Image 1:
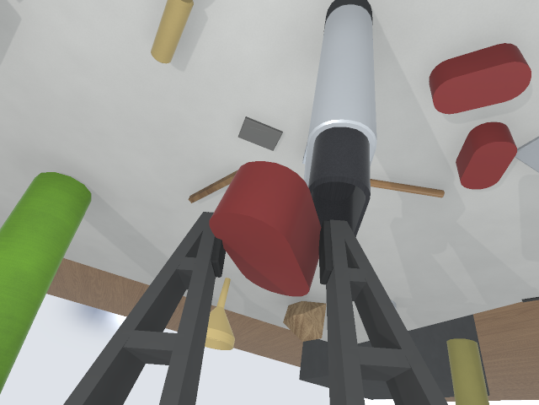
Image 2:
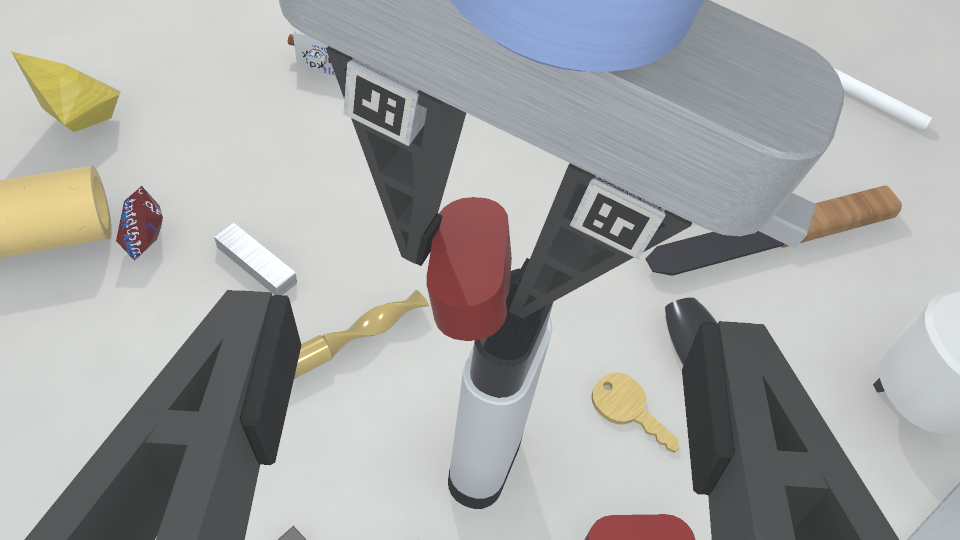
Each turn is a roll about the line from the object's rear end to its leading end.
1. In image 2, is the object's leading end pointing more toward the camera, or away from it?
Away
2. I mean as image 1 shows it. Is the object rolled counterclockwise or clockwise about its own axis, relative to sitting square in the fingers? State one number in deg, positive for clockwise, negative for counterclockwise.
-20
